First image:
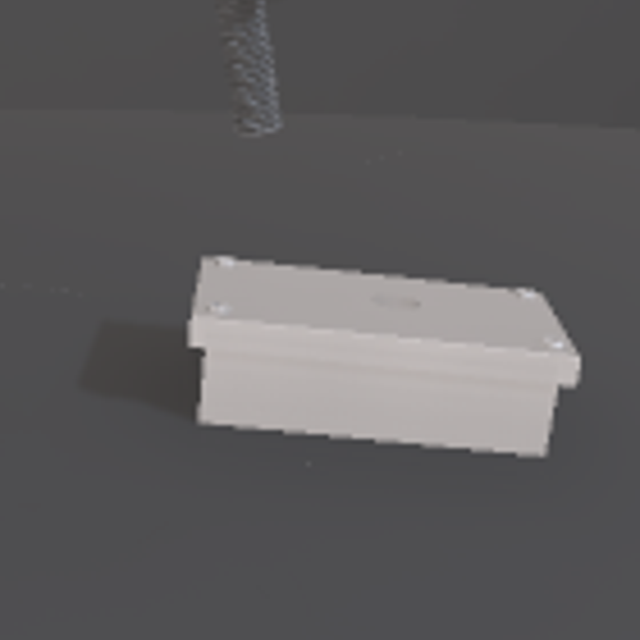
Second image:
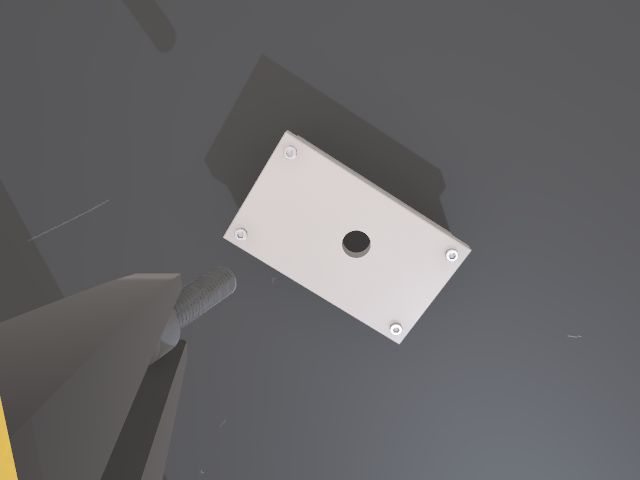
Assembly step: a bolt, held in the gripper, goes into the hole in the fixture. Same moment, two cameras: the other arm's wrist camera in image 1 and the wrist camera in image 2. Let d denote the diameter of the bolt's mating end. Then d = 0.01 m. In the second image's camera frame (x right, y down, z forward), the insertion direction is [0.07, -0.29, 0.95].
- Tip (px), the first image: [258, 128]
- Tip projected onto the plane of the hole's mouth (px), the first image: [239, 315]
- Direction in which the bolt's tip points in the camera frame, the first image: [0.14, 0.87, 0.47]
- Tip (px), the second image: [223, 280]
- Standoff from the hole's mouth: 40.5 mm
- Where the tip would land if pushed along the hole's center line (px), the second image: [249, 243]
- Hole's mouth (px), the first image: [396, 301]
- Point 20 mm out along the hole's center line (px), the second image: [356, 261]
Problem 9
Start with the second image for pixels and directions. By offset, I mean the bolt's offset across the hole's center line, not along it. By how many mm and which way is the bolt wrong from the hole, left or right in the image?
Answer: 39.5 mm left
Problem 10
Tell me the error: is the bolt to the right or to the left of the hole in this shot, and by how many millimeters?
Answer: To the left, 39.5 millimeters
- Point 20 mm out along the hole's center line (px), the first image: [407, 217]
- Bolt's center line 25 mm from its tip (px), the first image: [240, 10]
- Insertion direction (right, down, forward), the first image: [-0.11, 0.93, 0.36]
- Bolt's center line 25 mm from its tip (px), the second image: [177, 310]
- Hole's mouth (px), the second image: [356, 244]
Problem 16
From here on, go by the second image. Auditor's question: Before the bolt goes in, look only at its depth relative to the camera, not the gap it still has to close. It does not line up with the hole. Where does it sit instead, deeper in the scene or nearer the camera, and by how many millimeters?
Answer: Deeper in the scene, 14.0 mm
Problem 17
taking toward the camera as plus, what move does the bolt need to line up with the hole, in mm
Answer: +14.0 mm
